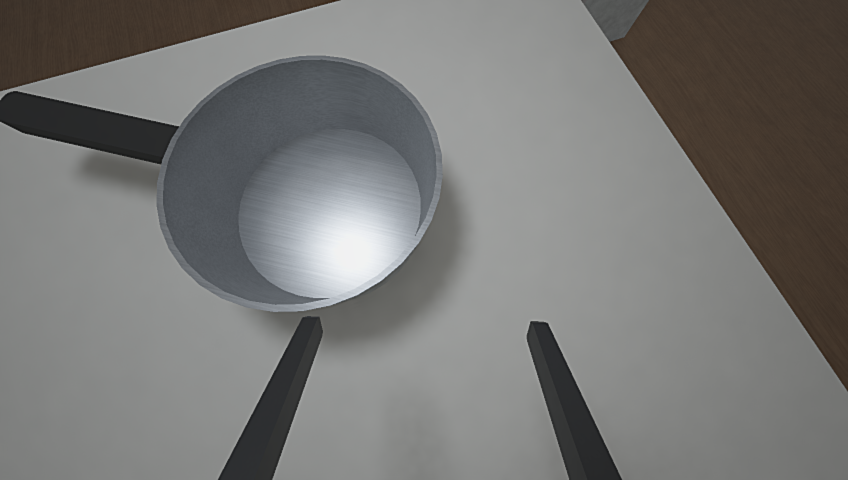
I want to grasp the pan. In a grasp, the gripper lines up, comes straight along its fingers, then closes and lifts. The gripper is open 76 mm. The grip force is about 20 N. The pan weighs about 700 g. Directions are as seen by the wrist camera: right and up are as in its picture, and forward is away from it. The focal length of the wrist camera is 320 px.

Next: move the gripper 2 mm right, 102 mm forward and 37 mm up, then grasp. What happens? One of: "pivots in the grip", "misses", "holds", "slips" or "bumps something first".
bumps something first

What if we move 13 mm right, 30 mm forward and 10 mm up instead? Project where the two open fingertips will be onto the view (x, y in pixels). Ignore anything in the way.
[370, 286] and [535, 289]

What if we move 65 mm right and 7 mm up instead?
[498, 305] and [706, 310]

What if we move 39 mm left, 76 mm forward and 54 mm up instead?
[297, 201] and [422, 204]

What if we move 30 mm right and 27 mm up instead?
[403, 250] and [610, 255]
